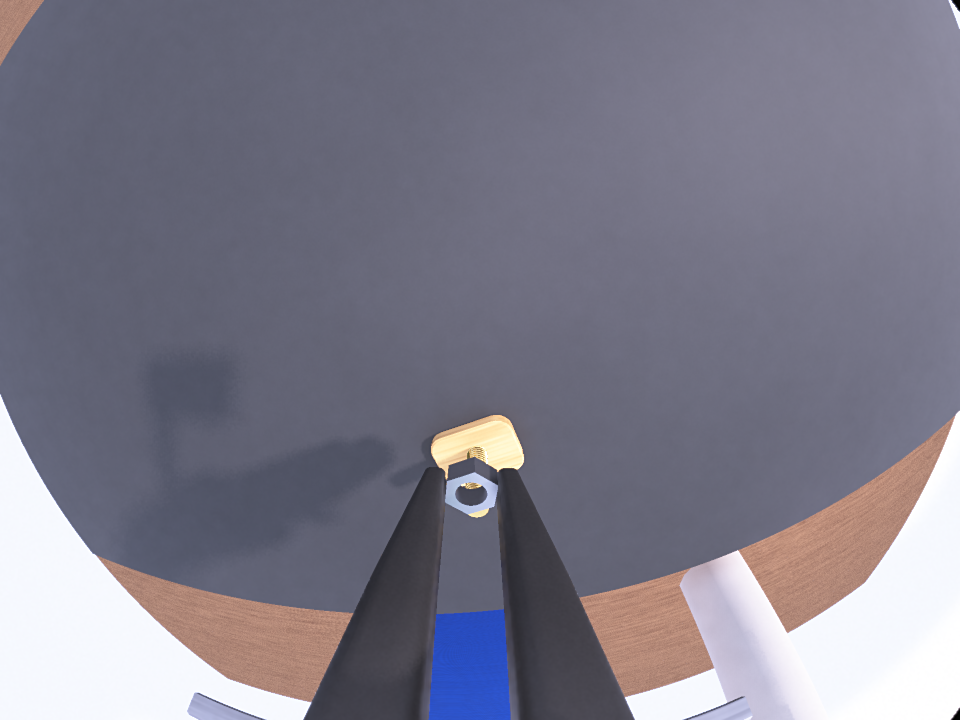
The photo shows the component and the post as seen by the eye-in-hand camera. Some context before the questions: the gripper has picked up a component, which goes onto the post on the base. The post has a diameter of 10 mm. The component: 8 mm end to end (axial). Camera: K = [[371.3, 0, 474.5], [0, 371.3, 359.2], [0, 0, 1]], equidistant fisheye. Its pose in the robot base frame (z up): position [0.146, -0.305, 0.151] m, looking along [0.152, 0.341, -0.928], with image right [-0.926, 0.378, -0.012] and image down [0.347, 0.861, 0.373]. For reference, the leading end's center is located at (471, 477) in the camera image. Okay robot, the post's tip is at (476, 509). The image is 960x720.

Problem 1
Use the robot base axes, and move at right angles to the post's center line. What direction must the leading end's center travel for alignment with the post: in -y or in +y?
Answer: +y
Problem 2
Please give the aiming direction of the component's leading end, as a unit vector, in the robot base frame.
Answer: [0.02, 0.00, -1.00]
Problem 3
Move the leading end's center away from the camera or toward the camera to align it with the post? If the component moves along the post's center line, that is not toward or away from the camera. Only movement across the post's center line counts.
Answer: away
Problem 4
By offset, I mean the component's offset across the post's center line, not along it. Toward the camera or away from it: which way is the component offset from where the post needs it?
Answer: Toward
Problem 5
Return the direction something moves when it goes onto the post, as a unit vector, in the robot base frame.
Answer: [0.00, 0.00, -1.00]
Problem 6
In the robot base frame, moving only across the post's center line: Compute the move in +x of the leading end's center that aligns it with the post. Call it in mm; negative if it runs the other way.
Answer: 7.7
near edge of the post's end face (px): (476, 500)
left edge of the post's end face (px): (464, 509)
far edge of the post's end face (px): (476, 517)
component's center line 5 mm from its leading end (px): (471, 487)
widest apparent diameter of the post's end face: 24 px
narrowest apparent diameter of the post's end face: 17 px
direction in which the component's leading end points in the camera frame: [0.00, -0.37, 0.93]
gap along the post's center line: 9.3 mm
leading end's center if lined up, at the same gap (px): (476, 526)
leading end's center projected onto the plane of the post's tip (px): (471, 460)
